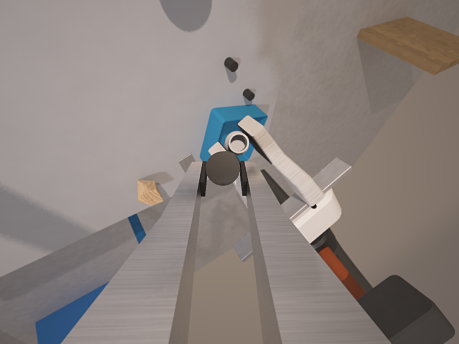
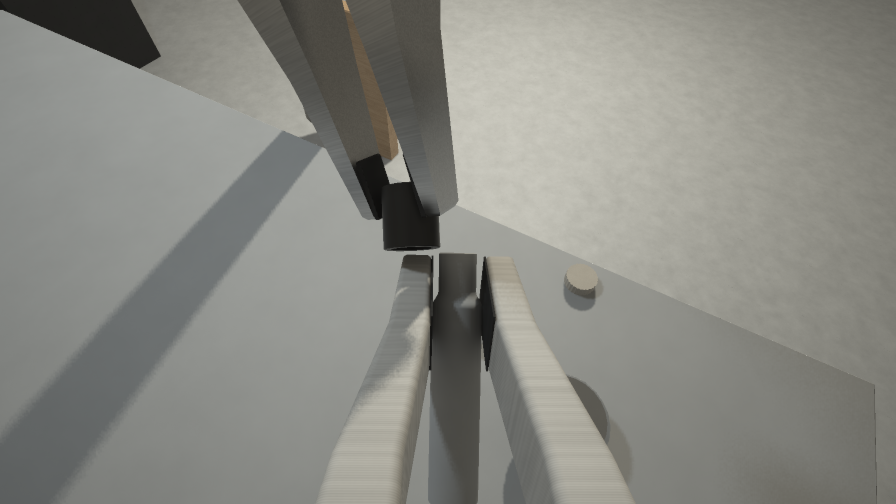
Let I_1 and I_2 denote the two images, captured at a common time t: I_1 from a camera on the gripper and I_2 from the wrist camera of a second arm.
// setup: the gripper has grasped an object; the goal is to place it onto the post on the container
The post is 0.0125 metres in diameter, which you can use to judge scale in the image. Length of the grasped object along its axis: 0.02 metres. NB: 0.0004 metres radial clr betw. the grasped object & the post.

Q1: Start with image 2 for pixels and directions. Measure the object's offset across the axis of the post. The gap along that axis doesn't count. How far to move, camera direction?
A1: 5.3 mm away from the camera.
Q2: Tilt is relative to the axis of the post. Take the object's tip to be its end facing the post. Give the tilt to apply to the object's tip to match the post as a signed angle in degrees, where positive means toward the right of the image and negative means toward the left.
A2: -4°
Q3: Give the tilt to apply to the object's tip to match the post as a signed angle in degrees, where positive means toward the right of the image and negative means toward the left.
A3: -4°
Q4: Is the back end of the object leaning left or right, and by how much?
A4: Left, 4°
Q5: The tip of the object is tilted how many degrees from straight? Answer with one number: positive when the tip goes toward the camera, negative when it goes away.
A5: +4°
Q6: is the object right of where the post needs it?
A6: no
